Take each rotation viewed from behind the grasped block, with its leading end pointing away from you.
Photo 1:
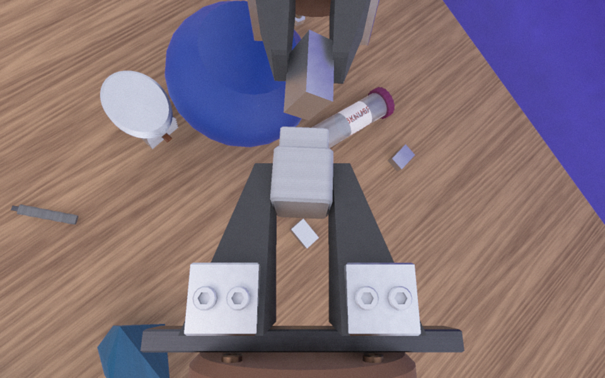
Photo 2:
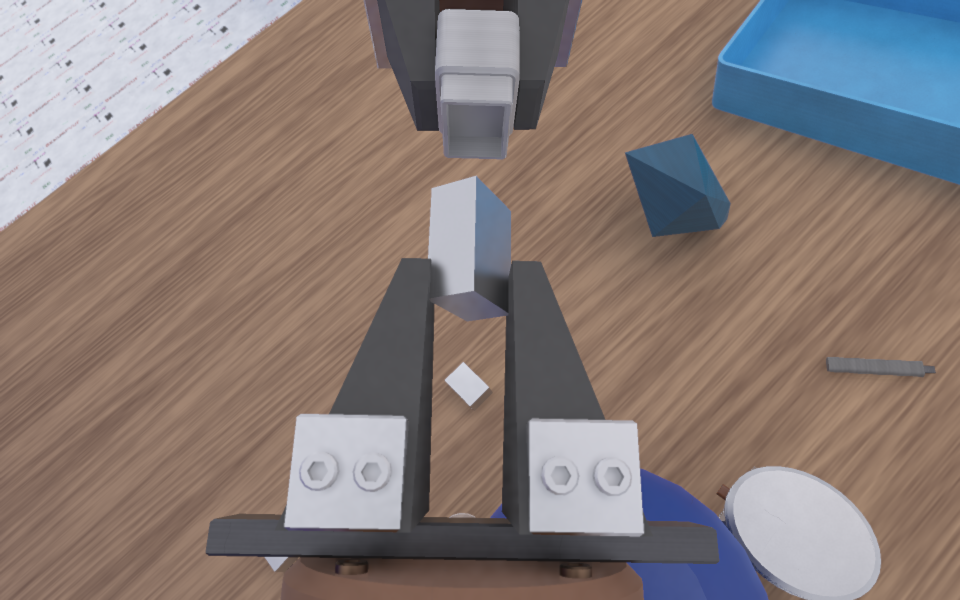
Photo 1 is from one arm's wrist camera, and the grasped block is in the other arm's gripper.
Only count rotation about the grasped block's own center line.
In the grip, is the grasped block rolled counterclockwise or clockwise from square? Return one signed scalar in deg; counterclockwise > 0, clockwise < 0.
30
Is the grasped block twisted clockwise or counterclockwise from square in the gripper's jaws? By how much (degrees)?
30° counterclockwise
